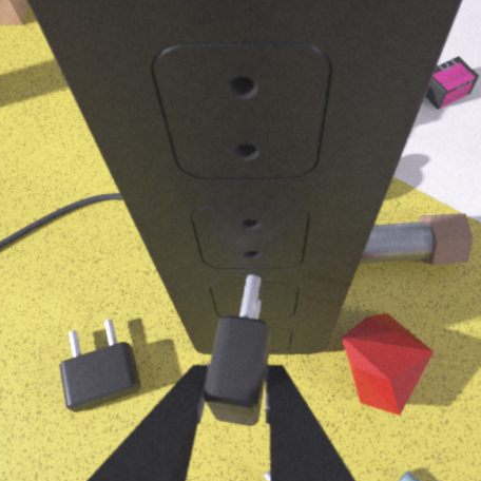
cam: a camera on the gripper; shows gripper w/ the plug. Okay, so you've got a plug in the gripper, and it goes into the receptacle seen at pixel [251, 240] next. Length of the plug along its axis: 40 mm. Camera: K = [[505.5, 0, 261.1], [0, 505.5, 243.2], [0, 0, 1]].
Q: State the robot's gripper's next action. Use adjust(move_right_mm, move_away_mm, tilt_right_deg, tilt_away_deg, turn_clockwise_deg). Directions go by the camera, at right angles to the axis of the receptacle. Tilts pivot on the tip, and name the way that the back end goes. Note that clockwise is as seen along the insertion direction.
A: adjust(-1.1, -25.3, 9, 1, 0)
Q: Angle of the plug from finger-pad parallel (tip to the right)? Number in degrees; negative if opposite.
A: 9
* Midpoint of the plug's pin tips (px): (254, 288)
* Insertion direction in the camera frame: [0.00, -0.89, 0.45]
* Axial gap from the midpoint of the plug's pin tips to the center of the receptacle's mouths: 4.7 mm
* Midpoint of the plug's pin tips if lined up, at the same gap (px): (251, 255)
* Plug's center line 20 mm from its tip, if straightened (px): (254, 348)
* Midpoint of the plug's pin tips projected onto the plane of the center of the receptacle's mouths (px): (254, 275)
